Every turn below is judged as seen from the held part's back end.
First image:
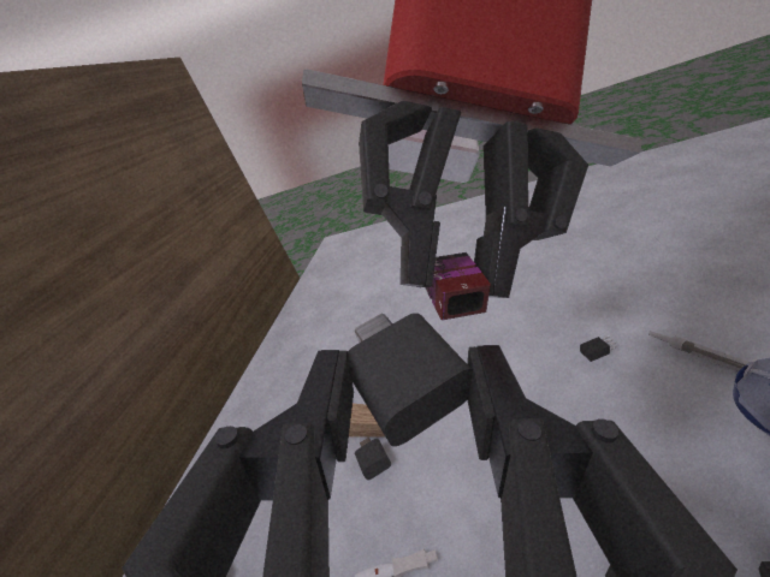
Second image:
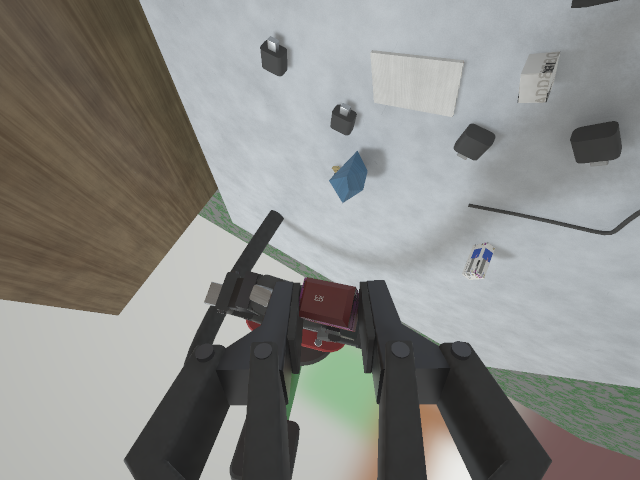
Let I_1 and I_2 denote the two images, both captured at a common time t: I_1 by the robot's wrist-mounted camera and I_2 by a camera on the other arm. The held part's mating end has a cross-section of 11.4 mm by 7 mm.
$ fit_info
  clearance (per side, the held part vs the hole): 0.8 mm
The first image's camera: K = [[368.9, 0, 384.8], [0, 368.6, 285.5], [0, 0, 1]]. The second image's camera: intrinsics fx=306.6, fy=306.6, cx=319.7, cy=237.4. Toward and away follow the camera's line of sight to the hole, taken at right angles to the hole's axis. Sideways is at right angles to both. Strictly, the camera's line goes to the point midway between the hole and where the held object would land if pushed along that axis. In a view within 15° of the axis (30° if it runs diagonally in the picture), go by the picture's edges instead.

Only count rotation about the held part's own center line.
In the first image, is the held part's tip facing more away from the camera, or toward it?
Away

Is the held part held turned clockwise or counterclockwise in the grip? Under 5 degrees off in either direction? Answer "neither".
Counterclockwise
